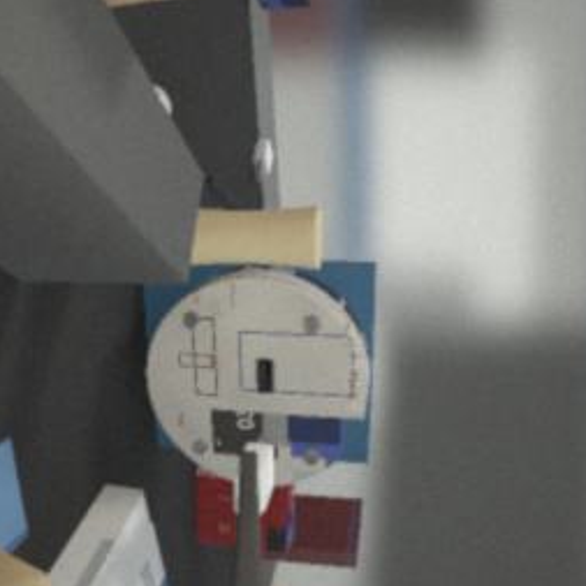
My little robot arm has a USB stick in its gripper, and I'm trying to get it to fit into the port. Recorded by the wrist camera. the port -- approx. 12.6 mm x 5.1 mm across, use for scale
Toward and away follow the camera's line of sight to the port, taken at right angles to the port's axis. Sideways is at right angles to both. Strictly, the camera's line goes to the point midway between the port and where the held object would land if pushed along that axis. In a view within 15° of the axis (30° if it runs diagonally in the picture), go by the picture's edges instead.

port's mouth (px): (265,376)
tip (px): (265,449)
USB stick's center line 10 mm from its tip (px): (260,462)
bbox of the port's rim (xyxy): [258, 360, 272, 392]
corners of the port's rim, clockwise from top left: (258,360), (271,360), (272,392), (259,391)
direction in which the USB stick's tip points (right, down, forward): [0.18, -0.25, 0.95]
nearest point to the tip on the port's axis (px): (261,383)
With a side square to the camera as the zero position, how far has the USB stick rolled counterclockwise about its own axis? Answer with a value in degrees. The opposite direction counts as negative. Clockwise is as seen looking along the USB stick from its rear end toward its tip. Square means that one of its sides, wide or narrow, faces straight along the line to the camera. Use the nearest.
17.3
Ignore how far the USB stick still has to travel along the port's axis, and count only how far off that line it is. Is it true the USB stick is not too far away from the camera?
No
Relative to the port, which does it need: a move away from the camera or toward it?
toward
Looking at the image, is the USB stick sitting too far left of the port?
No
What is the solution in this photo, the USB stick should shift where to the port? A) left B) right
A
